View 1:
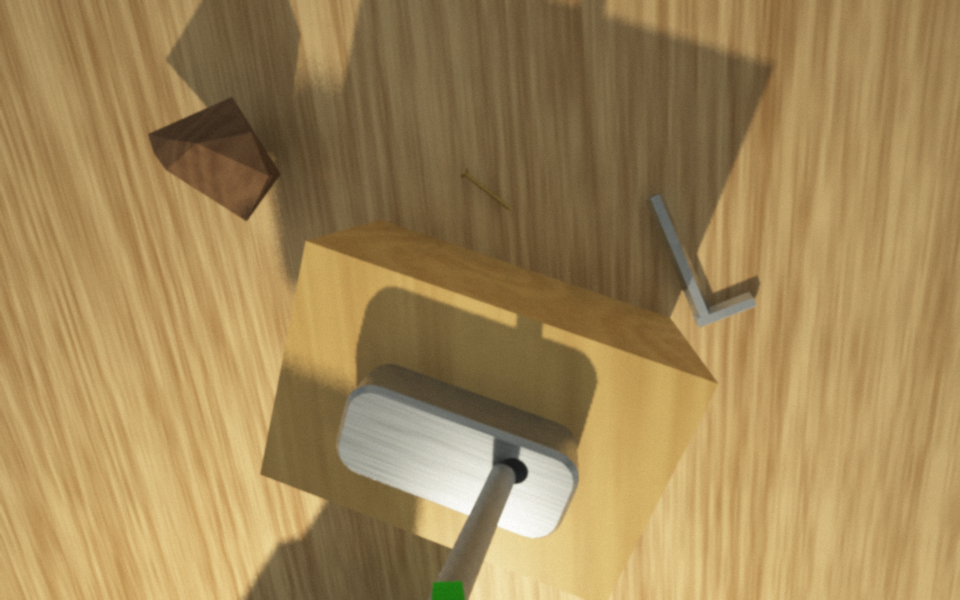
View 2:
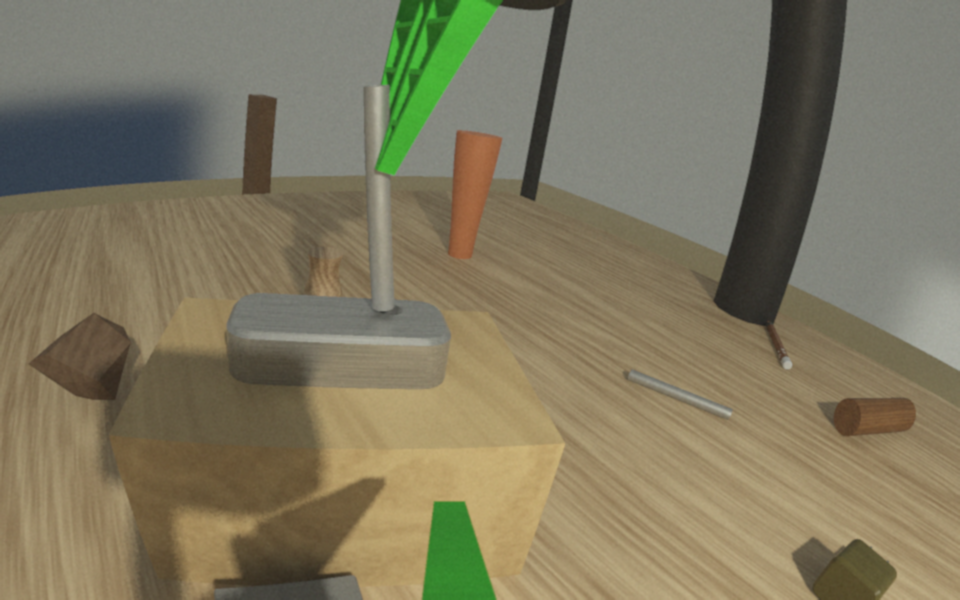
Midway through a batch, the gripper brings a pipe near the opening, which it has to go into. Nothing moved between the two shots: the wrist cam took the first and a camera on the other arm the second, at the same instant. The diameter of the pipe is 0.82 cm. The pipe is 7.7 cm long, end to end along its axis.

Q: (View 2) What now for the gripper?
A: Swing the pipe's rear end 8 degrees right, pivoting on its tip. Move the pipe 0.0025 m right and 0.0018 m away from the camera. Then slide it straight in.
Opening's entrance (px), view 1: [513, 471]
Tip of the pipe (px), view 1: [502, 476]
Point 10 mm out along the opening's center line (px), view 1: [509, 491]
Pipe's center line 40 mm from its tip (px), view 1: [459, 572]
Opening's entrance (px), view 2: [389, 309]
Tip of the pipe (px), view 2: [383, 306]
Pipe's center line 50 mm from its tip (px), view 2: [377, 168]
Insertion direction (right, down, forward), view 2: [-0.16, 0.91, 0.38]
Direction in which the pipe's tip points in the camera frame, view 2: [-0.03, 0.90, 0.43]
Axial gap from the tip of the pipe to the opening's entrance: 0.0020 m
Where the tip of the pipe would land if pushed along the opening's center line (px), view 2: [382, 311]
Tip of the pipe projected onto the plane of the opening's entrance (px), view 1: [503, 472]
